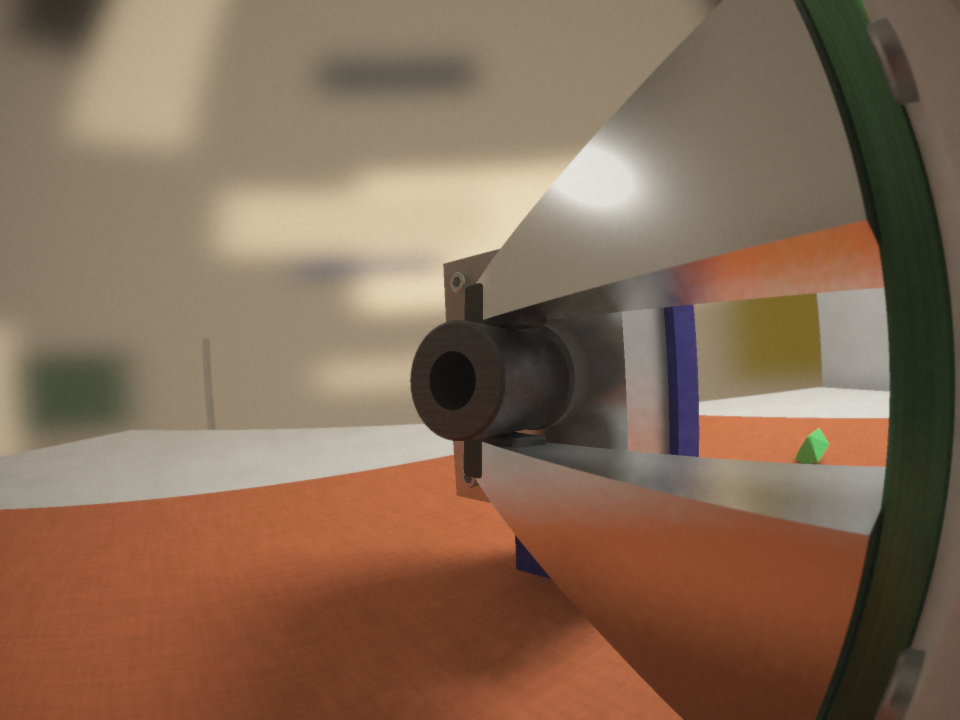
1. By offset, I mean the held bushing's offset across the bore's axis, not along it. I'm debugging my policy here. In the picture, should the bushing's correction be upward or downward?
Upward

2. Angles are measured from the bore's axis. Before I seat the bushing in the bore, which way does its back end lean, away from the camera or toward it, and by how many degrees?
Toward the camera, by 7 degrees.

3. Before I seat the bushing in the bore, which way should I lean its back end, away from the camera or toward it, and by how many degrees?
Away from the camera, by 7 degrees.

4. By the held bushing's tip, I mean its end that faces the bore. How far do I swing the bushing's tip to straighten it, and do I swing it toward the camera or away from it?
7°, toward the camera

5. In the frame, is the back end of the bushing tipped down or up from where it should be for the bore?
up

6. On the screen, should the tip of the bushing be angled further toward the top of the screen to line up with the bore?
Yes

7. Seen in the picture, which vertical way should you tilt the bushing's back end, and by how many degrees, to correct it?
Down, 4°
